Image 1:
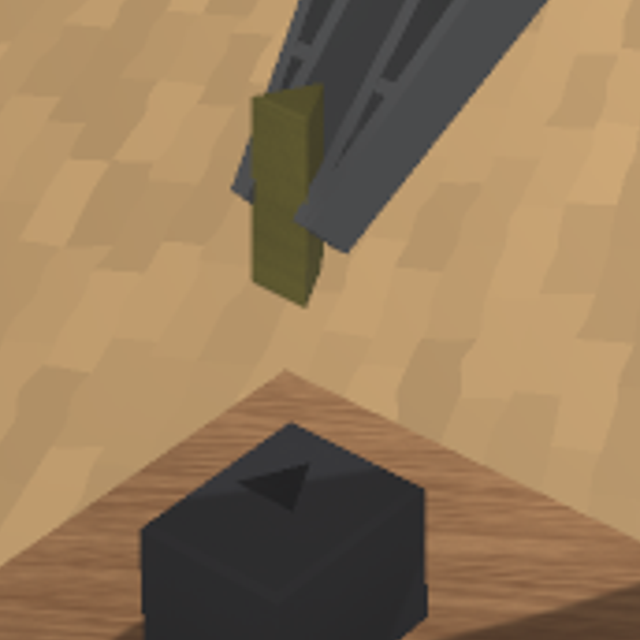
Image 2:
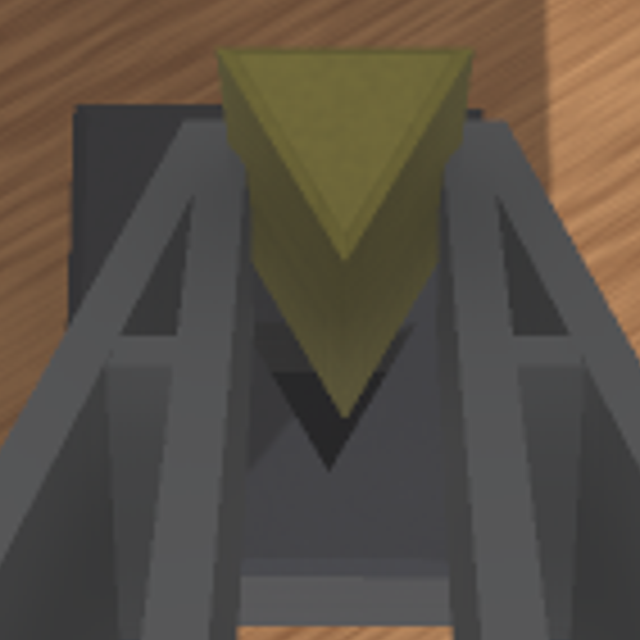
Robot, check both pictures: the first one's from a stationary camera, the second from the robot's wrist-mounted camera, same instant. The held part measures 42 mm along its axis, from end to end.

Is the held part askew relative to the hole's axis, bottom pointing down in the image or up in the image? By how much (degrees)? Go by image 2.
0.1° up
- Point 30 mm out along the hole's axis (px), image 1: (276, 353)
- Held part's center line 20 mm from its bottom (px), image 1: (293, 198)
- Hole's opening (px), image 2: (329, 371)
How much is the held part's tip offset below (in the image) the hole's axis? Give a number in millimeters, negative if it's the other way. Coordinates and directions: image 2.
+5.1
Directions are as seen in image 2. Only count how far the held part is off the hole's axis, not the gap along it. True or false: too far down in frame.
True
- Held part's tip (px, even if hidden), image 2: (344, 305)
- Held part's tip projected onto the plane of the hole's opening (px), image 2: (328, 430)
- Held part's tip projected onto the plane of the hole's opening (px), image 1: (297, 472)
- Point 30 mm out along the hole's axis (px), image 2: (339, 280)
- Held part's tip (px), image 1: (293, 288)
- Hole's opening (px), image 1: (279, 485)
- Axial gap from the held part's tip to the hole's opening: 41.9 mm
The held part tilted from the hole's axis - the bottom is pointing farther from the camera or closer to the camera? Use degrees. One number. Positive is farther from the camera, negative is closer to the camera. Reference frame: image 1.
+1.2
